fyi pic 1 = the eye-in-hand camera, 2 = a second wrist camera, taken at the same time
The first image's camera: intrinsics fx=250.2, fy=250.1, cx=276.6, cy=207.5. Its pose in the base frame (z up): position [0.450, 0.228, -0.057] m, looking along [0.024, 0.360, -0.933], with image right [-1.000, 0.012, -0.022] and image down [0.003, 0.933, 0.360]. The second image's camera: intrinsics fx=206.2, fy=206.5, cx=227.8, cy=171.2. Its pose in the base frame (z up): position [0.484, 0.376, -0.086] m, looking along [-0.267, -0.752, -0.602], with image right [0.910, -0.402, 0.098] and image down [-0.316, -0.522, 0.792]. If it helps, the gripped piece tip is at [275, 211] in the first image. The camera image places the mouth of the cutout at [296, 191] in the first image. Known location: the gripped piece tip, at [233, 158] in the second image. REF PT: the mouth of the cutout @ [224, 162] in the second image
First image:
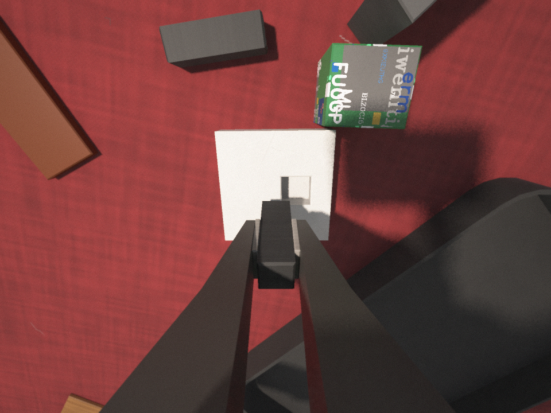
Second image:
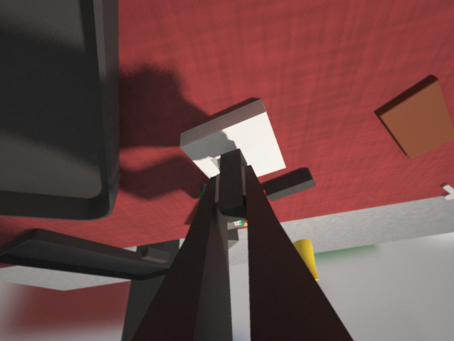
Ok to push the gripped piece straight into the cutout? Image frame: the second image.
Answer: No. Tilt the gripped piece's back end 5° right and 10° to the far side, pivoting on its tip. Shift the gripped piece 7.2 mm left and 11.5 mm to the far side. Then slide it straight in.

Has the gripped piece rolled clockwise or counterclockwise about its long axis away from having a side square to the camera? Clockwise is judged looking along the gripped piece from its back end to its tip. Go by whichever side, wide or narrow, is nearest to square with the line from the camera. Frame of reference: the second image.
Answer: counterclockwise

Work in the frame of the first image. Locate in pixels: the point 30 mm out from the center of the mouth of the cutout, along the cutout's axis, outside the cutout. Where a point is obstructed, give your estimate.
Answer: [299, 213]

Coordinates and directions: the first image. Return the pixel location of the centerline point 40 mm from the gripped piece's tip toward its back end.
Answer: [276, 268]

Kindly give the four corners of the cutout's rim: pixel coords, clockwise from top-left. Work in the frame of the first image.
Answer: [281, 177], [311, 176], [310, 205], [281, 205]

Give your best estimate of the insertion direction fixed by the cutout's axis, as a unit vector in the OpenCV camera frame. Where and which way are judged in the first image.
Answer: [0.02, -0.36, 0.93]

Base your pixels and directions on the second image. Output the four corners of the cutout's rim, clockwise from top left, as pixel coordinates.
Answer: [209, 160], [229, 152], [237, 165], [219, 171]

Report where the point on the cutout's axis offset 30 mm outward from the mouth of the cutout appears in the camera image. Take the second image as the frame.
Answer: [228, 198]

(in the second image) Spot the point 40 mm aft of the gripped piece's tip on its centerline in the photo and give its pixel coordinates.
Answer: [235, 207]

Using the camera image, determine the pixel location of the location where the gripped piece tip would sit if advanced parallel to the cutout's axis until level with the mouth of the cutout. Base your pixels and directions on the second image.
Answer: [232, 150]

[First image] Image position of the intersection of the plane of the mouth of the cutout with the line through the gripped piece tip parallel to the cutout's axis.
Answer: [276, 206]

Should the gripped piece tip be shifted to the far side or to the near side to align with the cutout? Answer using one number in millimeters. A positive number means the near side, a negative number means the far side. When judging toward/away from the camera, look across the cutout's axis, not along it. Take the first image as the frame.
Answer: +8.1
